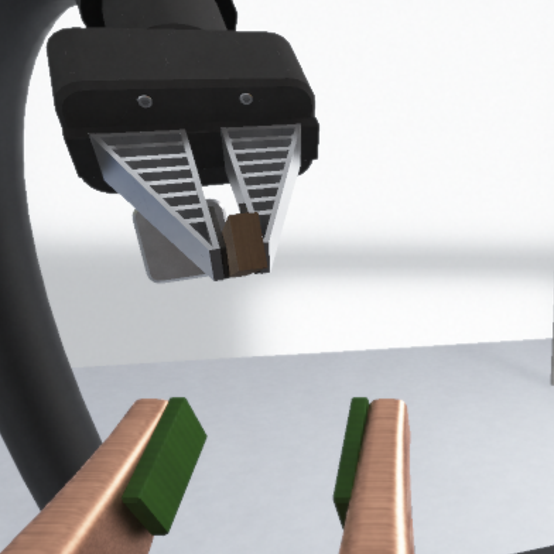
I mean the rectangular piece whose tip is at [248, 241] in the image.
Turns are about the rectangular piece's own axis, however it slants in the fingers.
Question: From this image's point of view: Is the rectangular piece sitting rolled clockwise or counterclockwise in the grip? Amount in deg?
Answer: Clockwise, 2 degrees
